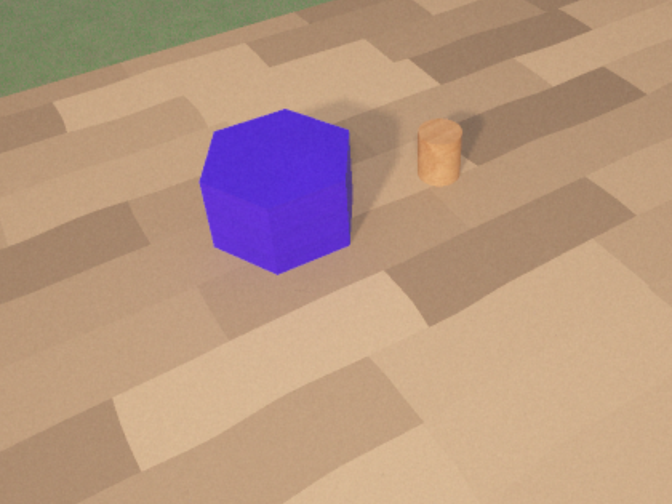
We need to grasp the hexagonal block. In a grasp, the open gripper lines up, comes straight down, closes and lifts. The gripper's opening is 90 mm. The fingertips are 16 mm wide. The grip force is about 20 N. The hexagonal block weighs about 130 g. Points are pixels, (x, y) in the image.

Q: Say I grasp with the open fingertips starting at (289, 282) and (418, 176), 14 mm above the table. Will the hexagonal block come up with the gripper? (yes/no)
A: no
